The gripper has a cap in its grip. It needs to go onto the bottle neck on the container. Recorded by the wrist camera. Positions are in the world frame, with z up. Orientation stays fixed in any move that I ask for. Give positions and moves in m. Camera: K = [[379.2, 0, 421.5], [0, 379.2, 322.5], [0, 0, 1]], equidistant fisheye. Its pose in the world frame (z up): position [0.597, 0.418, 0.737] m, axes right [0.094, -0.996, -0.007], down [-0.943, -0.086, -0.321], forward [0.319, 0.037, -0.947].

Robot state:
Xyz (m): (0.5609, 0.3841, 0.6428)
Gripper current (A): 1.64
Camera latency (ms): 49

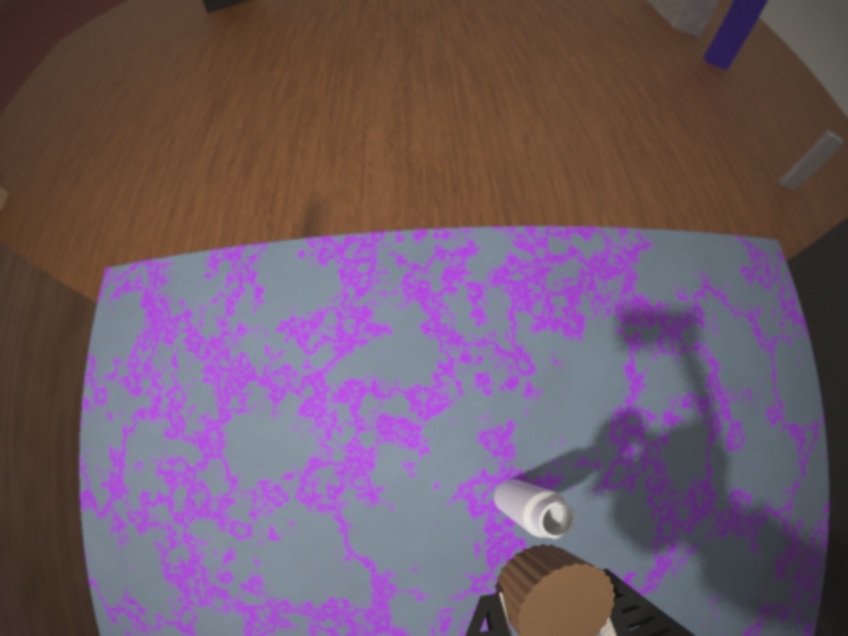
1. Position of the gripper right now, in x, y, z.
(0.5609, 0.3841, 0.6428)
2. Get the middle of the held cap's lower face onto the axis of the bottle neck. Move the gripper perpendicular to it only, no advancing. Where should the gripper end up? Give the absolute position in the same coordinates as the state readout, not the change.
(0.5671, 0.3554, 0.6428)
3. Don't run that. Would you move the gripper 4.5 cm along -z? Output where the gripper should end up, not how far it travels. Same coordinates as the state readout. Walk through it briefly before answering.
Now at (0.5609, 0.3841, 0.6428)
Move by (0.0000, 0.0000, -0.0450)
x: 0.5609 + 0.0000 = 0.5609
y: 0.3841 + 0.0000 = 0.3841
z: 0.6428 - 0.0450 = 0.5978
So: (0.5609, 0.3841, 0.5978)
